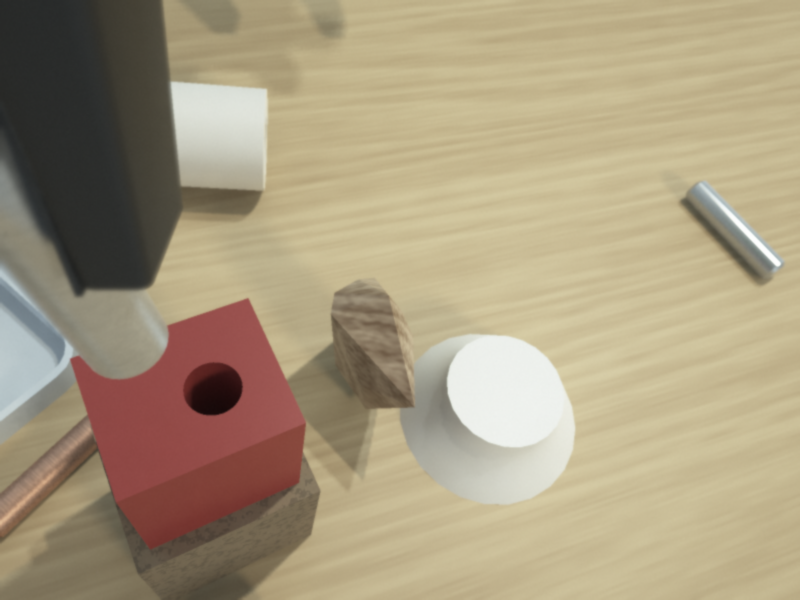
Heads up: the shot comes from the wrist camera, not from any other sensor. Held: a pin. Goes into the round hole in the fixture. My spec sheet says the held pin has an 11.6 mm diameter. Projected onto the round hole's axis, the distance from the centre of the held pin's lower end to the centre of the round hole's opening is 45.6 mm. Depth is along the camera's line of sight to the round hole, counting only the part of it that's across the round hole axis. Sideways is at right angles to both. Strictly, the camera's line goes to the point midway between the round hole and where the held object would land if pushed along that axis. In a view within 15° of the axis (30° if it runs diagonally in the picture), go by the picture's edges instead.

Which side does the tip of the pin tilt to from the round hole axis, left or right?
Right

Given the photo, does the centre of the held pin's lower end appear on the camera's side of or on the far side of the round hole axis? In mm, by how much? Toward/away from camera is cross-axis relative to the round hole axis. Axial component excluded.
10.1 mm to the camera's side

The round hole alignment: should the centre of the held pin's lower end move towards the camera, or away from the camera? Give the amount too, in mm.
10.1 mm away

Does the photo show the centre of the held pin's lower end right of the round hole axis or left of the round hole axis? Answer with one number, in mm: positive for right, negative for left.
-11.1

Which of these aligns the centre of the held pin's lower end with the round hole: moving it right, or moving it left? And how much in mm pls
11.1 mm right

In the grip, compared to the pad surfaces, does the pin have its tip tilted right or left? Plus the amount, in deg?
0 degrees

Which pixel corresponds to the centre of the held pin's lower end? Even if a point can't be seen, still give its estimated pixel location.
[129, 345]

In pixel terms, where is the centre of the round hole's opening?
[213, 388]

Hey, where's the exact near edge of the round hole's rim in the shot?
[220, 414]

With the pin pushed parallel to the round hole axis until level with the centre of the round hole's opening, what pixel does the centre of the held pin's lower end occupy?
[169, 449]

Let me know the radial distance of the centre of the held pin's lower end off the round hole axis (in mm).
15.0
